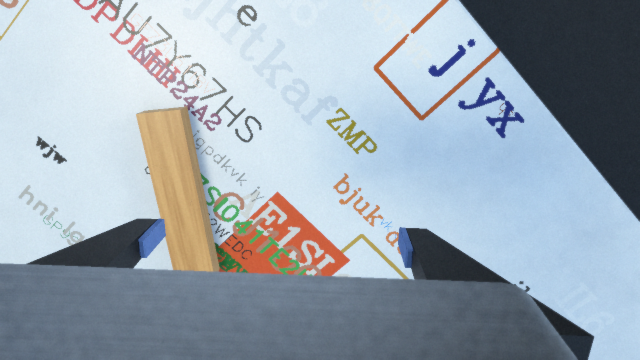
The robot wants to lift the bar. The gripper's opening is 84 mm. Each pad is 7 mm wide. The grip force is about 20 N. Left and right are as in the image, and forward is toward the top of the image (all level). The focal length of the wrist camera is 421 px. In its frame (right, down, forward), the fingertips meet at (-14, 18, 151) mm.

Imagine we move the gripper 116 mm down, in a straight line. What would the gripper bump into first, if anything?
Nothing

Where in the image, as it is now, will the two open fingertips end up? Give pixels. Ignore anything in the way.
(237, 147) and (372, 151)
